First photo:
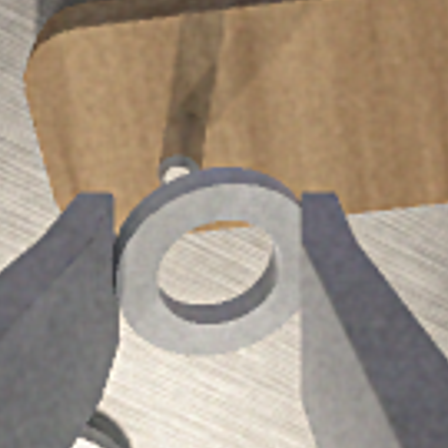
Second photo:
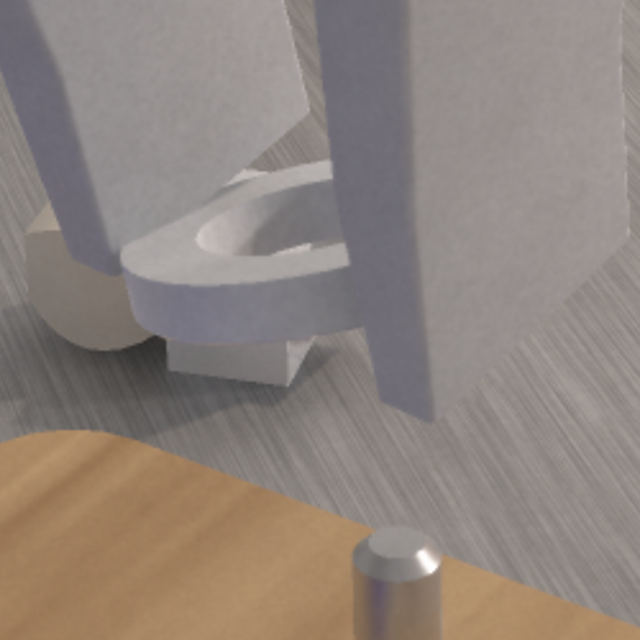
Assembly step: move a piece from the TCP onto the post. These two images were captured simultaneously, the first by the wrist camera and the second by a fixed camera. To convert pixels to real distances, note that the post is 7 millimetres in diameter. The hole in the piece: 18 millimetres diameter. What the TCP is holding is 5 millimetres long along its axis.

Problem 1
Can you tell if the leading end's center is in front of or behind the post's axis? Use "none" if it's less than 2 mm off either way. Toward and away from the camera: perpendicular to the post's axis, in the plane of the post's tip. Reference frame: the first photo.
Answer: none

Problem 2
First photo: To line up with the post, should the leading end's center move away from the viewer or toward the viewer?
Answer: away

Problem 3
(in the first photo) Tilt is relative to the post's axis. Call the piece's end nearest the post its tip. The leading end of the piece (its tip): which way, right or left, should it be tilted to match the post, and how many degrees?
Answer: Right, 16.5°

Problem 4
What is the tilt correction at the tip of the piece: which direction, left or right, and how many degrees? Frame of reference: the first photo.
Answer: Right, 16.5°
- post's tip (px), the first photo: [178, 178]
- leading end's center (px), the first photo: [212, 254]
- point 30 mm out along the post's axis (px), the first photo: [162, 288]
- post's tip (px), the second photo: [396, 541]
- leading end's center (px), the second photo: [326, 273]
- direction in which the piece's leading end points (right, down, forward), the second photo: [0.22, 0.93, 0.30]
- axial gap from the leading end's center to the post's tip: 22 mm
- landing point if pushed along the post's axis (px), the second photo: [333, 511]
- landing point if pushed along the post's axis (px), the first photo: [219, 178]
